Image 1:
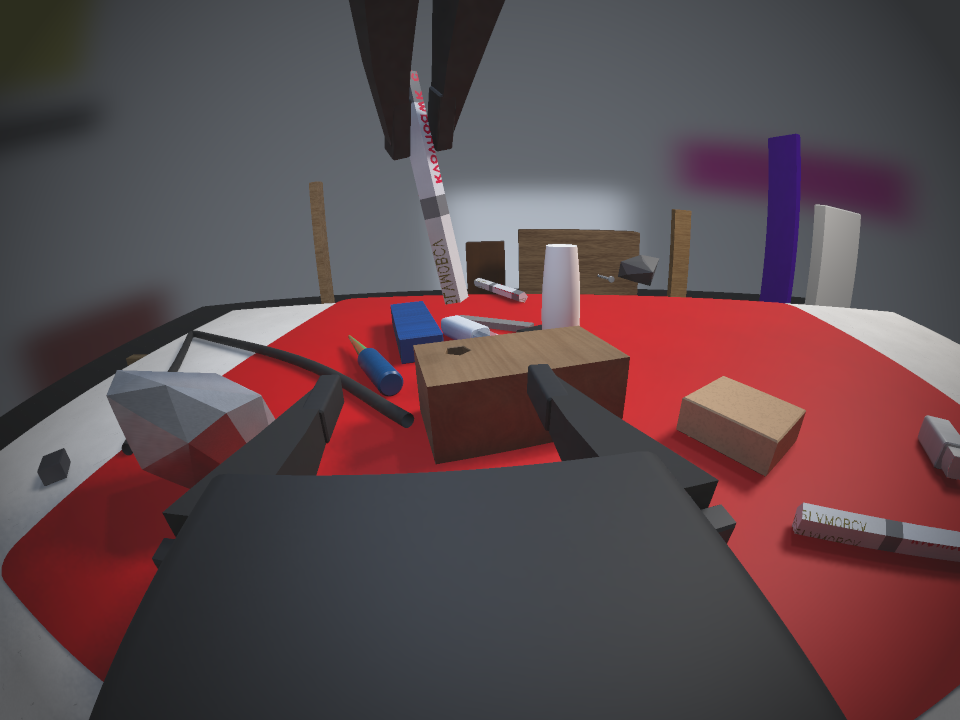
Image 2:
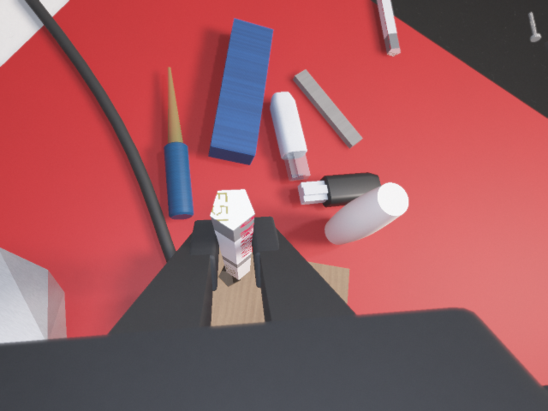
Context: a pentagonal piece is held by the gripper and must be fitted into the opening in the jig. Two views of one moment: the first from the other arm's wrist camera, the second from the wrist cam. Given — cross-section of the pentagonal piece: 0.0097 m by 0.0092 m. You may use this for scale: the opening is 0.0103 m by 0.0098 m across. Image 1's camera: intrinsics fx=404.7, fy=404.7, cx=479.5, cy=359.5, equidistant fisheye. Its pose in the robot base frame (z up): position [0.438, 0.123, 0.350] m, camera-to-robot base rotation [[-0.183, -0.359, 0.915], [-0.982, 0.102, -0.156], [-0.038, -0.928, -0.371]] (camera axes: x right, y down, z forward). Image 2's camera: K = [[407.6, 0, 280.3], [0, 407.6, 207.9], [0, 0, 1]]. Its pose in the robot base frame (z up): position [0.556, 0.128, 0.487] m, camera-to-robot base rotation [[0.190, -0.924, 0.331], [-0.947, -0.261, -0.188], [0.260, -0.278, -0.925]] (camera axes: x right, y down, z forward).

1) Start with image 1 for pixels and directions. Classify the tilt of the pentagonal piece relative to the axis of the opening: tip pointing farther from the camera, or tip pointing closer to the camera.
Farther
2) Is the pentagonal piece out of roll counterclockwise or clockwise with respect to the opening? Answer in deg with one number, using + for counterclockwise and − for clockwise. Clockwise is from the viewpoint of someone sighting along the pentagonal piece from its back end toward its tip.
11
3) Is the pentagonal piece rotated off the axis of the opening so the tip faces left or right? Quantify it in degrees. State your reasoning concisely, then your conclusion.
Tip at [455, 299]
50 mm back along its center line: [424, 169]
If it were straight, that would be at [448, 166]
The difference has a component of 24.0 px left
At about 2.81 px/mm, that's 24.0 / 2.81 = 8.5 mm
Its back end leans asin(8.5 / 50) = 10° that way, so its tip points right
Answer: Right, 10°
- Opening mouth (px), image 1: [457, 350]
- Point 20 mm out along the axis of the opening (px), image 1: [454, 300]
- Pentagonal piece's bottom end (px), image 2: [238, 267]
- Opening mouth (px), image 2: [229, 274]
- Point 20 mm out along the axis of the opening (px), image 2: [236, 268]
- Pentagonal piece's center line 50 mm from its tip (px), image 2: [235, 243]
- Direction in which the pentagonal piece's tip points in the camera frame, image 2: [-0.08, 0.29, 0.95]
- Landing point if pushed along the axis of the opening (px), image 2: [231, 274]
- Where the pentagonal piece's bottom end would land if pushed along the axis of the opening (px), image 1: [458, 349]
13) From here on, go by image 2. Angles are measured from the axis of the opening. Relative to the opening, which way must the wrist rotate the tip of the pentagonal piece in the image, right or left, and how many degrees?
Left, 10 degrees
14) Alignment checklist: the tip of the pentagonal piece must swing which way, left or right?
left
